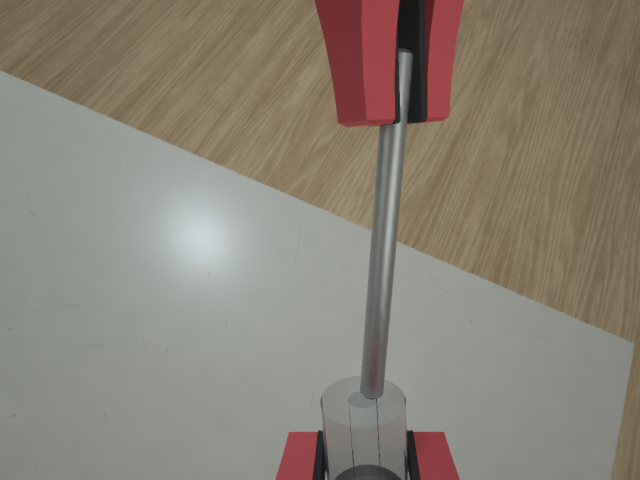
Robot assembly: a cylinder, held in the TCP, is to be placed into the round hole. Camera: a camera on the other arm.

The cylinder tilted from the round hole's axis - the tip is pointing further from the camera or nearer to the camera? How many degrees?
further, 1°
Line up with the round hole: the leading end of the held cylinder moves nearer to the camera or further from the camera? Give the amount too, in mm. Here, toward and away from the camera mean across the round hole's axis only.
further, 0.7 mm
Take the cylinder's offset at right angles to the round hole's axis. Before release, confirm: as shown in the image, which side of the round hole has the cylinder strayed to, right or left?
Right
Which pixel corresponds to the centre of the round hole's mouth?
(362, 399)
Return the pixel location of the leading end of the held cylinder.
(371, 394)
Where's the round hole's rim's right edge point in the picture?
(376, 398)
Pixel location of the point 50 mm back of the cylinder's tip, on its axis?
(390, 157)
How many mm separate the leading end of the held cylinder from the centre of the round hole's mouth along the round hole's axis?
1.6 mm
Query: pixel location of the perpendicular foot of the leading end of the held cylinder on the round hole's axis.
(362, 392)
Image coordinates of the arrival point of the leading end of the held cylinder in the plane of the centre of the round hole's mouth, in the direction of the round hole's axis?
(371, 400)
